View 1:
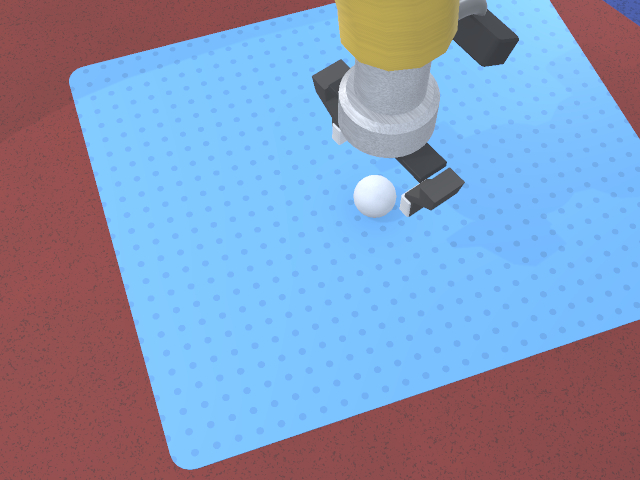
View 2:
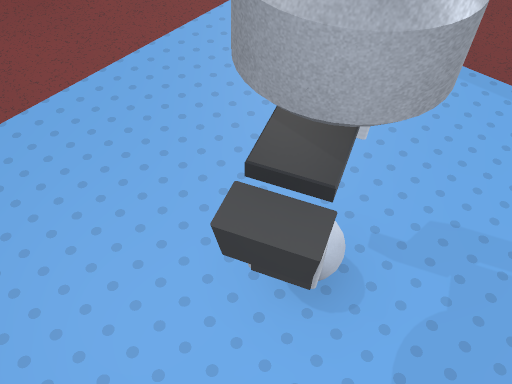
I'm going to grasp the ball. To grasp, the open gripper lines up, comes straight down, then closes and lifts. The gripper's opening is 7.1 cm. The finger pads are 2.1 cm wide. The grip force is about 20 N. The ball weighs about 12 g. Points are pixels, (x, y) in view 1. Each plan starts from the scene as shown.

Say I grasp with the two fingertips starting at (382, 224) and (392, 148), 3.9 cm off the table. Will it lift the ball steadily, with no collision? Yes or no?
No

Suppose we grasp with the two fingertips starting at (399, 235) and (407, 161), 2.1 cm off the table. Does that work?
No

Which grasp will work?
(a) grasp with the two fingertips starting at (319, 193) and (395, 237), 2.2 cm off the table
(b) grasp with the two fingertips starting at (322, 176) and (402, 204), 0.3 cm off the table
(b)

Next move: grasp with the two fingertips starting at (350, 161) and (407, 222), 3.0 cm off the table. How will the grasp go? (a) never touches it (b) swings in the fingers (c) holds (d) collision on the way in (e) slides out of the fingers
e

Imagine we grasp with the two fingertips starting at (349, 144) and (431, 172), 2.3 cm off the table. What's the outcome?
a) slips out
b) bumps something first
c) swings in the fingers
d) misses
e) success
d
